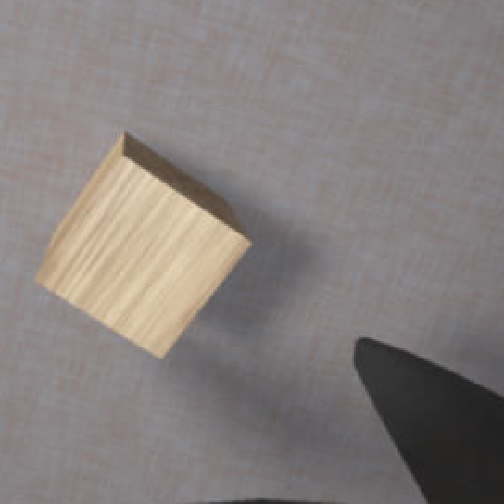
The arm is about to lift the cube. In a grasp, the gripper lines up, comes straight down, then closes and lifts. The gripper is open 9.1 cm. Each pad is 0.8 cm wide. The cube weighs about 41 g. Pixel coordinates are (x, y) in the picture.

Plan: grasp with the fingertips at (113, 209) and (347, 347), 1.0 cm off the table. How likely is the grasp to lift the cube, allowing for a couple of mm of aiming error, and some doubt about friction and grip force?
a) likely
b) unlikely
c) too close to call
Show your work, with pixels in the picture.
Way in: a finger hits the cube at (114, 231).
Answer: b
